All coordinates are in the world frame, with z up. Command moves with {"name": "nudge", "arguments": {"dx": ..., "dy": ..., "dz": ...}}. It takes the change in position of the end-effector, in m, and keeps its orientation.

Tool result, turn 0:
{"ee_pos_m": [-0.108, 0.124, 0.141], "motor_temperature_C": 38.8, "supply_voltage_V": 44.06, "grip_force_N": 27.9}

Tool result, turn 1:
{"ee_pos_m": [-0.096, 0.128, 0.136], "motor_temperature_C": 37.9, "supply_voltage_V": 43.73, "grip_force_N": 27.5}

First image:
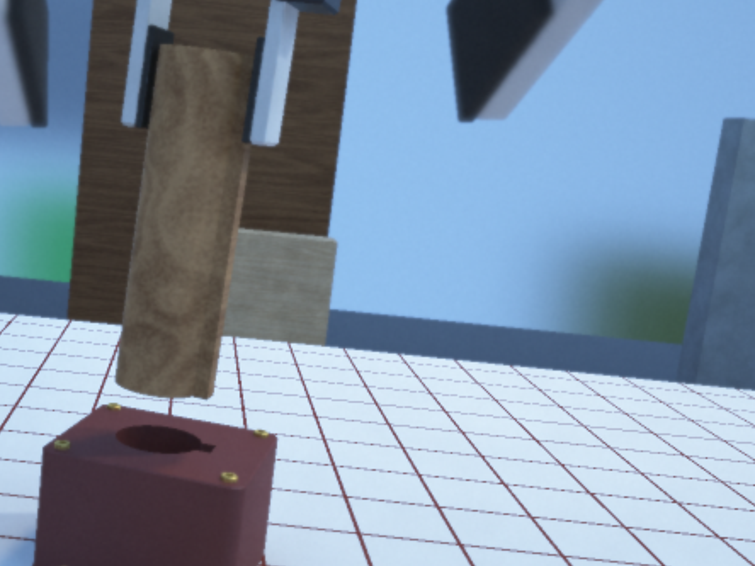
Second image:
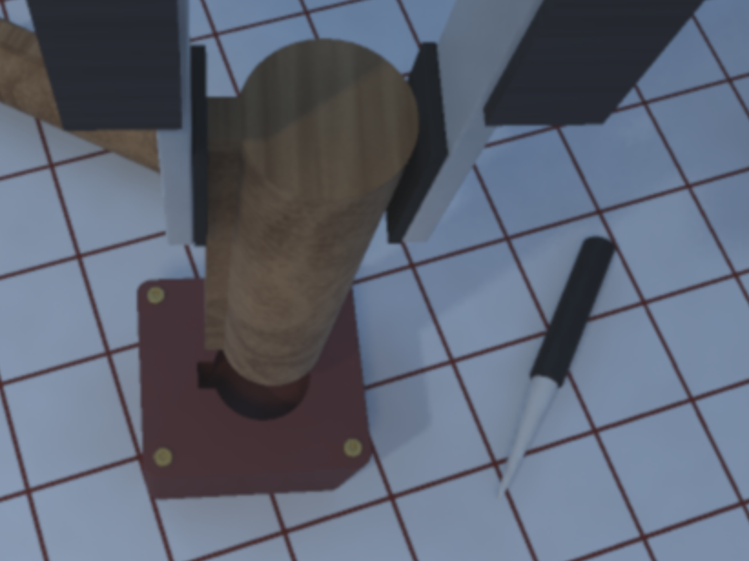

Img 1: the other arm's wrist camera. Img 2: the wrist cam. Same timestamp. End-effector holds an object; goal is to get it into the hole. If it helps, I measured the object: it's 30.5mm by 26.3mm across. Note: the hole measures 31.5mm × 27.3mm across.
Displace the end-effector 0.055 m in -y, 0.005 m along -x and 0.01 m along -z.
{"name": "nudge", "arguments": {"dx": -0.005, "dy": -0.055, "dz": -0.010}}
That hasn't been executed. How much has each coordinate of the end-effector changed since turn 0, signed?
[0.012, 0.004, -0.005]
